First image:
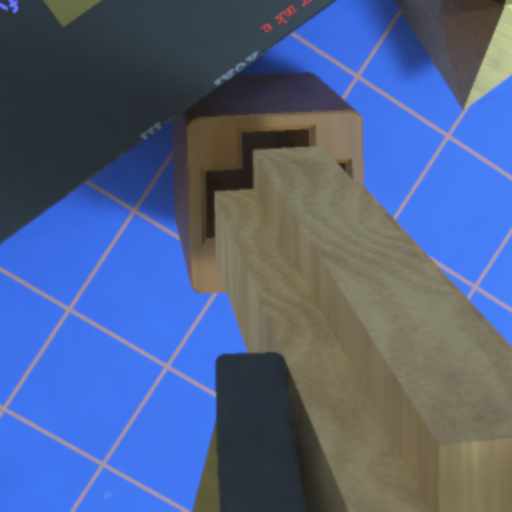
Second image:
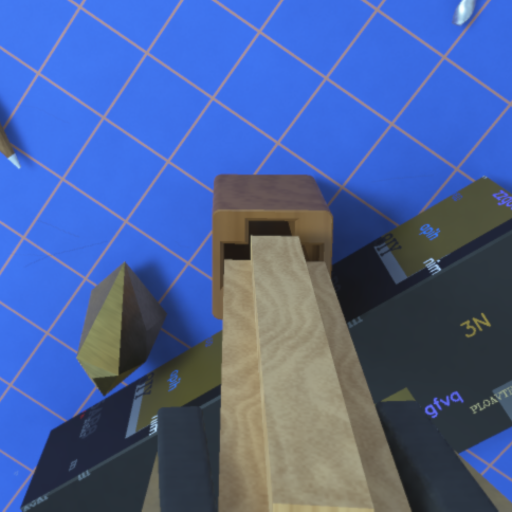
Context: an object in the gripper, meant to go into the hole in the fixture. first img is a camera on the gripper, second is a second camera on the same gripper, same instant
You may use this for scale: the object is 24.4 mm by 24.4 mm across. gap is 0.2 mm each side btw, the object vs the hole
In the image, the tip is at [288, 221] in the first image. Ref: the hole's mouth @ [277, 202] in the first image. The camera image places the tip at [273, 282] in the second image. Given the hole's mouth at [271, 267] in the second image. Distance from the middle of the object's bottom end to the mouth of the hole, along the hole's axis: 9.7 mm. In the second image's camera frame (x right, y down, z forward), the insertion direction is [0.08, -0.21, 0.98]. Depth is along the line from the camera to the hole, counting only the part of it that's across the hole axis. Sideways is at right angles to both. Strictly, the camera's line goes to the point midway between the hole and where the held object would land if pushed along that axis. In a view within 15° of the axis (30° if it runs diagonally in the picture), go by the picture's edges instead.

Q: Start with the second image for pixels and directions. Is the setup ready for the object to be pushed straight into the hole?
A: Yes. It's lined up and straight, so push it straight in.
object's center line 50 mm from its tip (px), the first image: [376, 366]
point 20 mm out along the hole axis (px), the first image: [300, 243]
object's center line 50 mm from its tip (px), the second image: [292, 406]
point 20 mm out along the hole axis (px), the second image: [277, 301]
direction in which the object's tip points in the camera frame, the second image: [0.09, -0.21, 0.97]
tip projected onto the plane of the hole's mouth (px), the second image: [271, 266]
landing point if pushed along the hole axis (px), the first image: [278, 202]
